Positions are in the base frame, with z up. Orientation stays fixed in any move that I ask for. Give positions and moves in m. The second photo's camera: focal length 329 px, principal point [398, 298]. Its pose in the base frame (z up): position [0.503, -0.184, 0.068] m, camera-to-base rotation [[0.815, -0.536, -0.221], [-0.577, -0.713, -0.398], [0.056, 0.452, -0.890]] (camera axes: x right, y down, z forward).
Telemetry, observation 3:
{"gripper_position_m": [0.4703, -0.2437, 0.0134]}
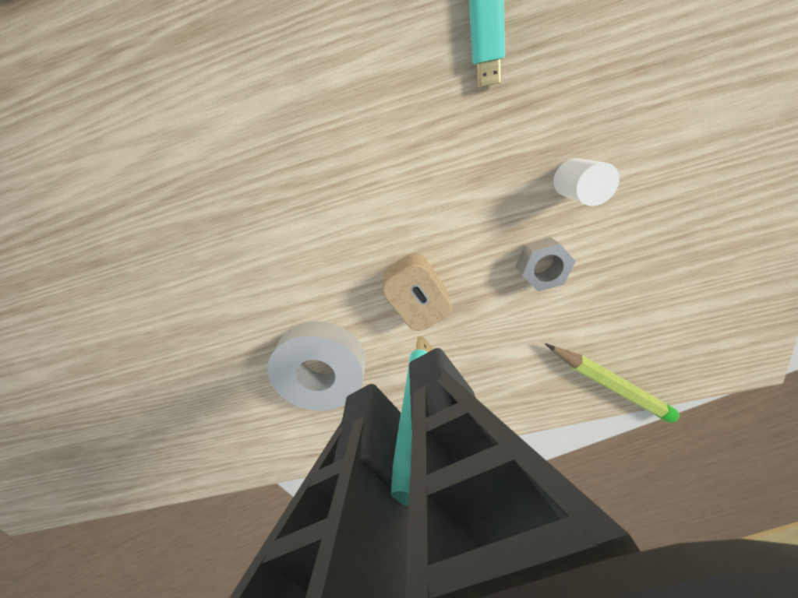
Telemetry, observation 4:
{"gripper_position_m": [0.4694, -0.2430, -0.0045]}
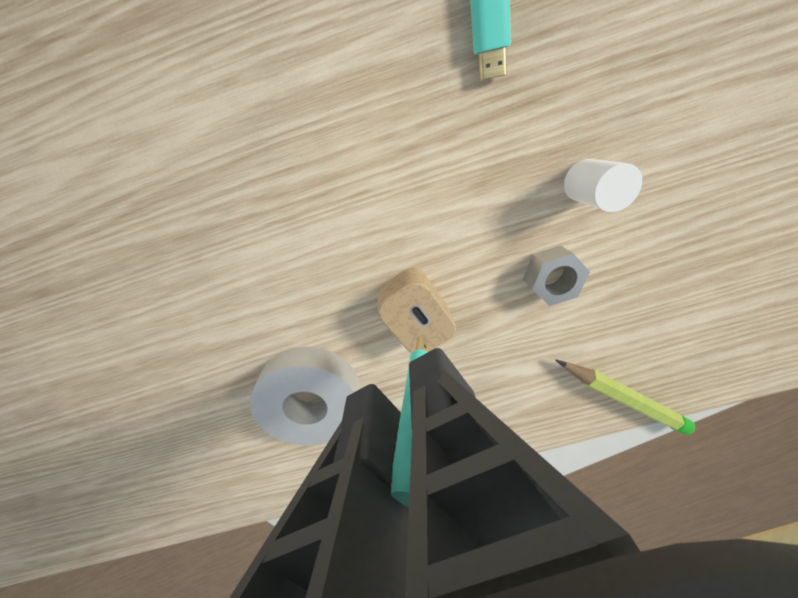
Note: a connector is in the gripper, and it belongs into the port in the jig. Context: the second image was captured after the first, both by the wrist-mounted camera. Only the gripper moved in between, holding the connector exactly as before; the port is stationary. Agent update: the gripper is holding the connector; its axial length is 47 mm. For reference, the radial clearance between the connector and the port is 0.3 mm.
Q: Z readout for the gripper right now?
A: -0.0045
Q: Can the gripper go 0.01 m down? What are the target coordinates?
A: [0.4694, -0.2430, -0.0145]
